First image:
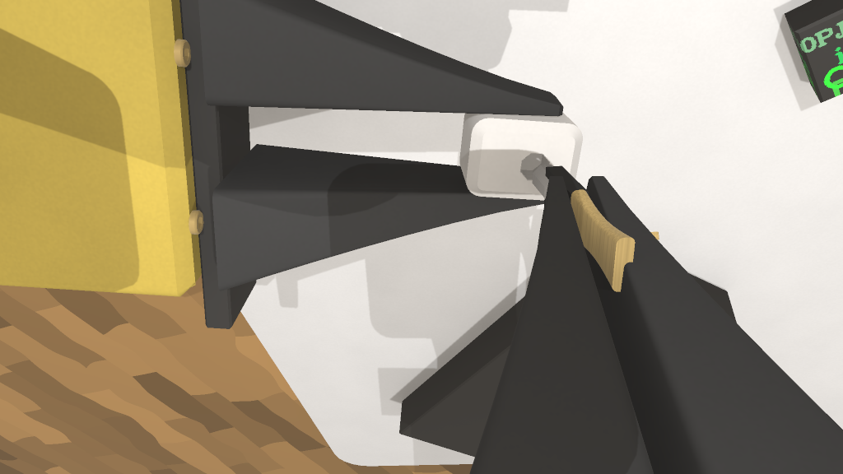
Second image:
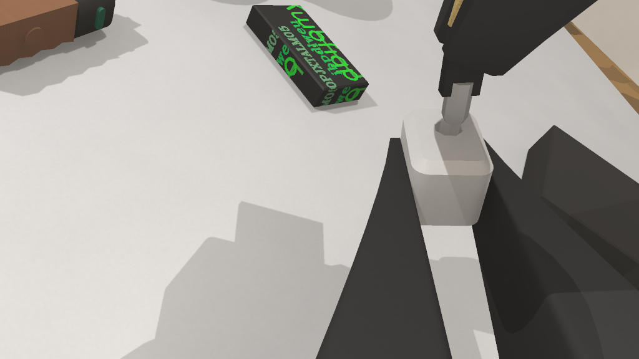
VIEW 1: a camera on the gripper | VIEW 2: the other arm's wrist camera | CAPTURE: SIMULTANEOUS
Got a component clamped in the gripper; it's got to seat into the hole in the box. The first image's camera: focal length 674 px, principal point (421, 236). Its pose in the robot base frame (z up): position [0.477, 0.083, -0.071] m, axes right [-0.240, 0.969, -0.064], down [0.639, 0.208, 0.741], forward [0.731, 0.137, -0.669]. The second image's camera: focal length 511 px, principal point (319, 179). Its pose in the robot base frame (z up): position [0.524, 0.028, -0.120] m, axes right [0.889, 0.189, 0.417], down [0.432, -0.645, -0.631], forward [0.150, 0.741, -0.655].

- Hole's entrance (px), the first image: (535, 167)
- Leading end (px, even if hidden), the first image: (543, 174)
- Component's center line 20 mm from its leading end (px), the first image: (576, 212)
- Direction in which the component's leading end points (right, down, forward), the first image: [-0.12, -0.40, 0.91]
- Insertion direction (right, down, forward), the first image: [-0.04, -0.40, 0.91]
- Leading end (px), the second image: (453, 120)
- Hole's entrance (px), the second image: (448, 127)
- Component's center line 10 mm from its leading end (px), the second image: (461, 76)
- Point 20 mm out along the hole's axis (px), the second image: (466, 38)
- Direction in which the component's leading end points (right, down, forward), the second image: [0.00, 0.80, 0.60]
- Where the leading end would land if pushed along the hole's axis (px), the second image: (453, 123)
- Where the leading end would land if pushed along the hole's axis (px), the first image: (542, 173)
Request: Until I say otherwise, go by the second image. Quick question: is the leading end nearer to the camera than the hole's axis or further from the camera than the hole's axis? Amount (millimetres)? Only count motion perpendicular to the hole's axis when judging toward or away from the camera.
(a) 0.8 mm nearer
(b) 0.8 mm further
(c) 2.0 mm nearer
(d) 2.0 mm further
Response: d
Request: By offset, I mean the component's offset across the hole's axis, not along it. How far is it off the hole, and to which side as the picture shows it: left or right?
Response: 0.7 mm to the right
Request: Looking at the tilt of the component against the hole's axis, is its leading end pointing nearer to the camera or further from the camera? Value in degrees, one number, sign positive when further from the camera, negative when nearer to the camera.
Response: -4
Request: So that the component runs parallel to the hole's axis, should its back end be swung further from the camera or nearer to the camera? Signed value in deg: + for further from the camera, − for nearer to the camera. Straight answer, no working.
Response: -4
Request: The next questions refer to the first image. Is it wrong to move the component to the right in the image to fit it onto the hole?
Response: Yes
